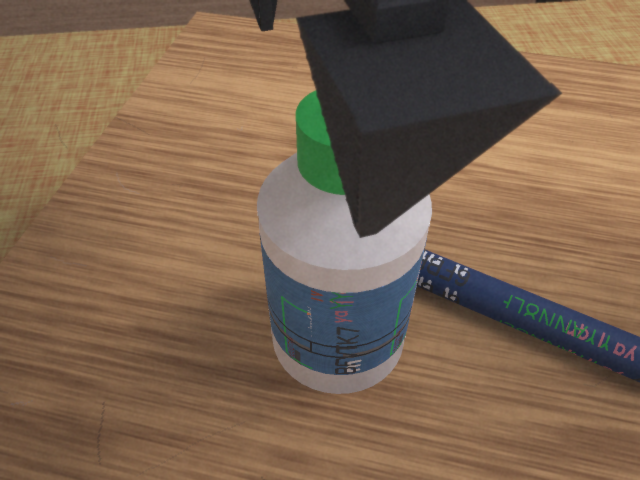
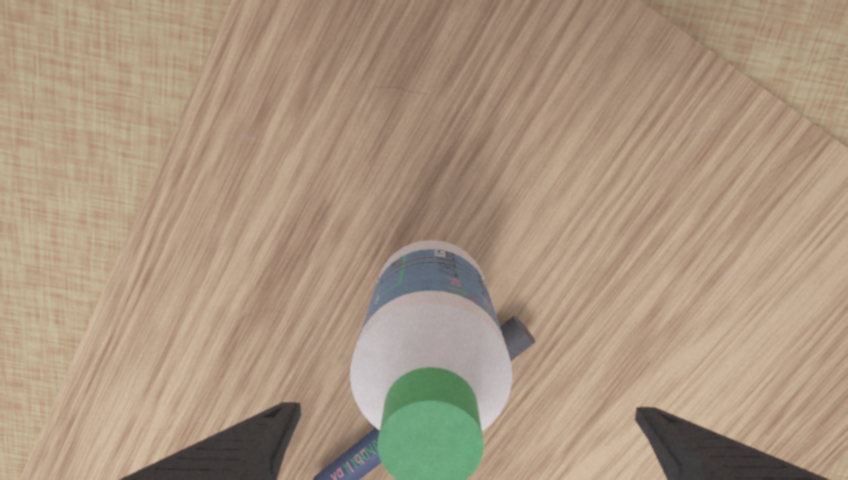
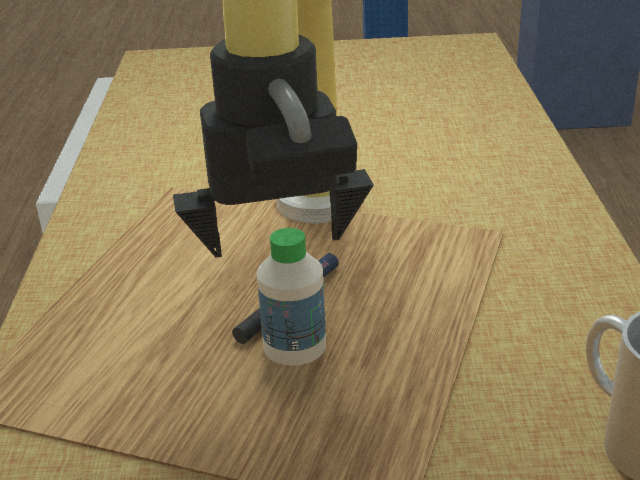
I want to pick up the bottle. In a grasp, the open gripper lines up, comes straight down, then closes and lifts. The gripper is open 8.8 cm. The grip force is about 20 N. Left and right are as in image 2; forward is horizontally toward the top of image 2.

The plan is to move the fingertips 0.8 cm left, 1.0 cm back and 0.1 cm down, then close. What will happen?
It's held firmly, and lifts cleanly.

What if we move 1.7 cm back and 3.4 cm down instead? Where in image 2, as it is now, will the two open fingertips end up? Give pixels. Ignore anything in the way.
(331, 390) and (586, 393)
